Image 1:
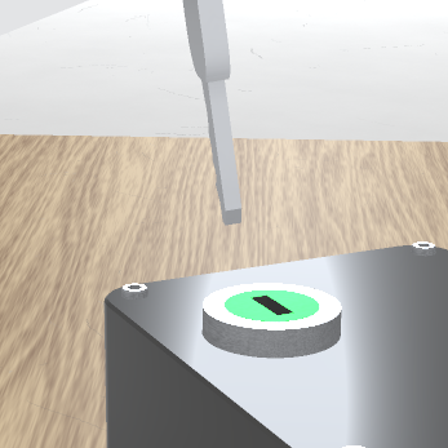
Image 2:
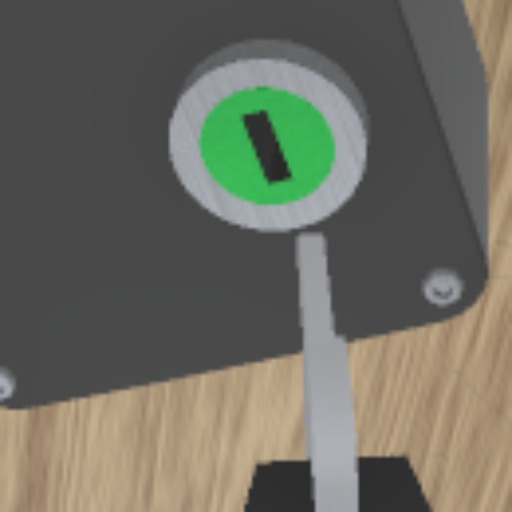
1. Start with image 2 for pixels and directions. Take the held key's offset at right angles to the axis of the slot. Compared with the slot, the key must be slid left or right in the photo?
Left
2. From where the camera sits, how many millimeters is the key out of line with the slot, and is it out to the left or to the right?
6.2 mm, to the right
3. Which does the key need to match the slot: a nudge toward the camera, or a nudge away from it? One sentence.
It needs a nudge toward the camera.
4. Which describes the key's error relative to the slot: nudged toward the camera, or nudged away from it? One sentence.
It's nudged away from the camera.
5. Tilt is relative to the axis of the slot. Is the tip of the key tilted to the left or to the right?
The tip is tilted to the left.
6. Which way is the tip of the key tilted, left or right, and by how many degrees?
Left, 8 degrees
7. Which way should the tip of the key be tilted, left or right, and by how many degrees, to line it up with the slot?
Right, 8 degrees
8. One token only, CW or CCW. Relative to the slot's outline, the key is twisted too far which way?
CW
